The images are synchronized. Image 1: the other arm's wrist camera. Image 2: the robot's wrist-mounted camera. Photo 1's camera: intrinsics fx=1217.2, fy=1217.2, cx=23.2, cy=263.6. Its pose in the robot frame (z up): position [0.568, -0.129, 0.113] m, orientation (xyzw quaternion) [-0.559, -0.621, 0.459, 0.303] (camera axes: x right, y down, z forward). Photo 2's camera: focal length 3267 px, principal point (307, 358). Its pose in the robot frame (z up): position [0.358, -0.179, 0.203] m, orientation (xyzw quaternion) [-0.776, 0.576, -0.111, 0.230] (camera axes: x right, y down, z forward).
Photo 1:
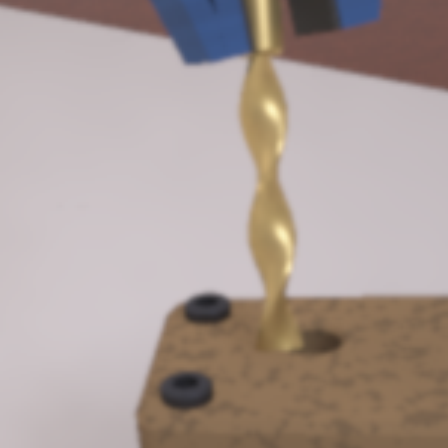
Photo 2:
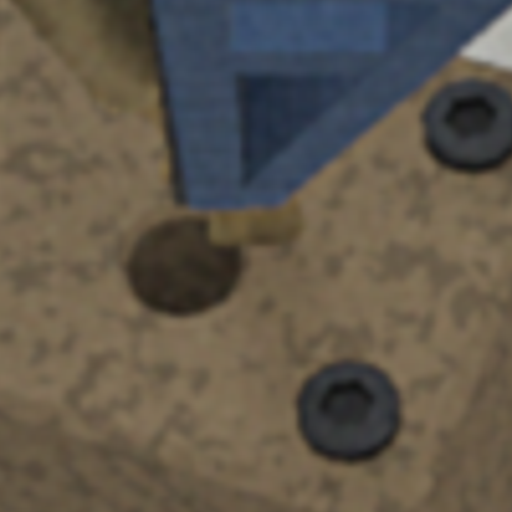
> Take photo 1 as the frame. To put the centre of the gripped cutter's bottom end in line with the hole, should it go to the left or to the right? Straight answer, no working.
right
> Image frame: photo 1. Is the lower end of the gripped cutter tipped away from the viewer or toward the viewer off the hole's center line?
toward
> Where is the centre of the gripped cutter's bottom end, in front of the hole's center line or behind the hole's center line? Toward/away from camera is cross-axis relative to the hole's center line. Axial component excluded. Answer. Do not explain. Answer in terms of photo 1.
in front
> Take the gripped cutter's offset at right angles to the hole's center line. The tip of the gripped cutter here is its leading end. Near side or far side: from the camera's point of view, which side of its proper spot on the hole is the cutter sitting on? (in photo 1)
Near side
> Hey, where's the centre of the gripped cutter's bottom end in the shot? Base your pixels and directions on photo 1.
(279, 348)
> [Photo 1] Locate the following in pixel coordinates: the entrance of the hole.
(312, 338)
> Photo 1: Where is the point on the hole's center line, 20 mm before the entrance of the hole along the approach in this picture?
(304, 174)
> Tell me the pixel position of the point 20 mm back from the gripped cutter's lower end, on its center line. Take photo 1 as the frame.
(267, 171)
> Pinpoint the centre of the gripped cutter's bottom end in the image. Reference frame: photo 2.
(259, 225)
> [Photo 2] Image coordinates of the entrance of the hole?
(182, 260)
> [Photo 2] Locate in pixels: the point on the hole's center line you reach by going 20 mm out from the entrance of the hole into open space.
(134, 61)
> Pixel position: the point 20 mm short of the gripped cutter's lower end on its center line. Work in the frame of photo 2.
(188, 130)
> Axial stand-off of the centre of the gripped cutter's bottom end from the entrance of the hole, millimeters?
0.5 mm
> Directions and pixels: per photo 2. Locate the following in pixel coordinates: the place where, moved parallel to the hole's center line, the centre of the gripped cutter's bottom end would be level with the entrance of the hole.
(260, 230)
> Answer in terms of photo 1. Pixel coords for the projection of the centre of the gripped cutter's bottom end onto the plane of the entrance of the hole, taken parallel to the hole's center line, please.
(279, 352)
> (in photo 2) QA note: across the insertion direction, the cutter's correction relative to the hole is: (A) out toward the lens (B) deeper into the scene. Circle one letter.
A
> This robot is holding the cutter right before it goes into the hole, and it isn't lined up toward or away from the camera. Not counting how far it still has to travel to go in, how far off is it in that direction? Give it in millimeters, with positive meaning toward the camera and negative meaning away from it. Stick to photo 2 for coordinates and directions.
-0.9 mm
